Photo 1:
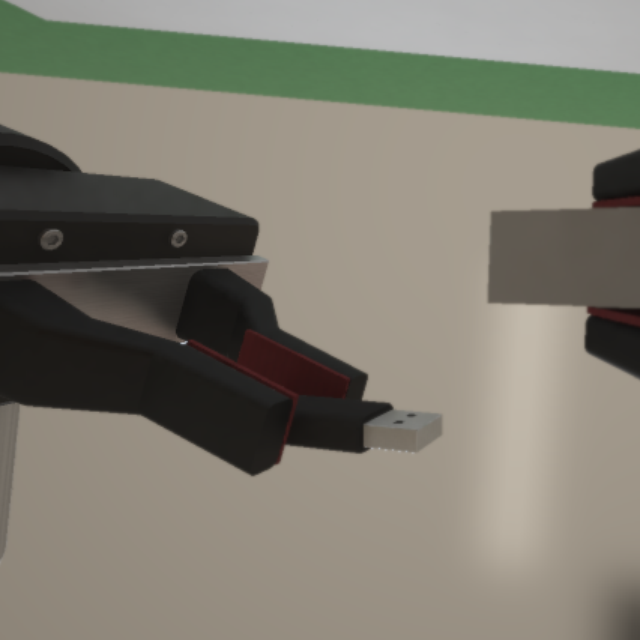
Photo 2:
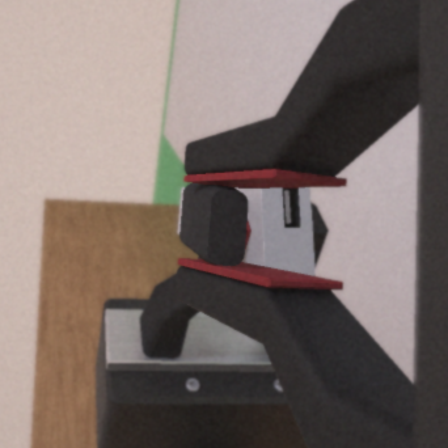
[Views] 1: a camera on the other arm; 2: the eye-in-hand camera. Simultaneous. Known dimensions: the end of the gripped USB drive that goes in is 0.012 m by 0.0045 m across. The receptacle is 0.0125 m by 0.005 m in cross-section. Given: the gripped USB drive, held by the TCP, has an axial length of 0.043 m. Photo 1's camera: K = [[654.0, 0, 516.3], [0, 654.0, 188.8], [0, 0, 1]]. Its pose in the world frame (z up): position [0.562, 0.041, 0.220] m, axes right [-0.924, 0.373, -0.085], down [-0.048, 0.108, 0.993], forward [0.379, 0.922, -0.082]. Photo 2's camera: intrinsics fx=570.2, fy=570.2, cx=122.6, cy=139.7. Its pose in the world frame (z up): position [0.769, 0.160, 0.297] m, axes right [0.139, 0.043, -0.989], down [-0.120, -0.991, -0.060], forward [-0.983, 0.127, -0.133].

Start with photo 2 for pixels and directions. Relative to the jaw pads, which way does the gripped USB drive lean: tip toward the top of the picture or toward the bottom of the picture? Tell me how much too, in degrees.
up, 4°
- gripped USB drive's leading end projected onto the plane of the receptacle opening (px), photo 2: (175, 211)

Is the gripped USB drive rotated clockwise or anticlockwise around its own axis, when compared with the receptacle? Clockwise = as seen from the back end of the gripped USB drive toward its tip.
clockwise
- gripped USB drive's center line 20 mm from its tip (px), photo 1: (344, 424)
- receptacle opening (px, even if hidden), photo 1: (538, 258)
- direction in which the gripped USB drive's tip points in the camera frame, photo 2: [-0.06, 0.05, 1.00]
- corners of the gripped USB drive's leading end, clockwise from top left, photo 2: (181, 187), (198, 188), (194, 235), (177, 233)

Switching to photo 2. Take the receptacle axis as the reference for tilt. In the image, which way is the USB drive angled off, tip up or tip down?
Tip up

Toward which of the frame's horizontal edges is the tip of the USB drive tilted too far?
Toward the top edge
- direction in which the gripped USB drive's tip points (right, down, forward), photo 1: [0.95, -0.02, -0.31]
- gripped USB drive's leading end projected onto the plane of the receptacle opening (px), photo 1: (532, 444)
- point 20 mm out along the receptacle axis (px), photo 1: (448, 258)
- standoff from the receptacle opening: 21.8 mm
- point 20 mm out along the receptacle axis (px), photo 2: (317, 206)

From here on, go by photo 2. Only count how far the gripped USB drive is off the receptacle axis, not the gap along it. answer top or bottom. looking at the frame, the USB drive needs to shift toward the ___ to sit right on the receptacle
top

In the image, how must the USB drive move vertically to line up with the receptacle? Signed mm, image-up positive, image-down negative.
+1.4 mm
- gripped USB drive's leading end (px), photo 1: (430, 432)
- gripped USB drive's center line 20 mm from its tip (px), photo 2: (203, 217)
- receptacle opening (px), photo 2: (291, 206)
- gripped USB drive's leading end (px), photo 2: (187, 211)
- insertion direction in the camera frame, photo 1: [0.93, -0.04, -0.37]

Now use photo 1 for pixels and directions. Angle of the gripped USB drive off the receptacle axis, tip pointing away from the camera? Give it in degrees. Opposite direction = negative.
+4

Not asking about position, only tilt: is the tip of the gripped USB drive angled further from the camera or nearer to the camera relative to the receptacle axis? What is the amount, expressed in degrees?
further, 4°
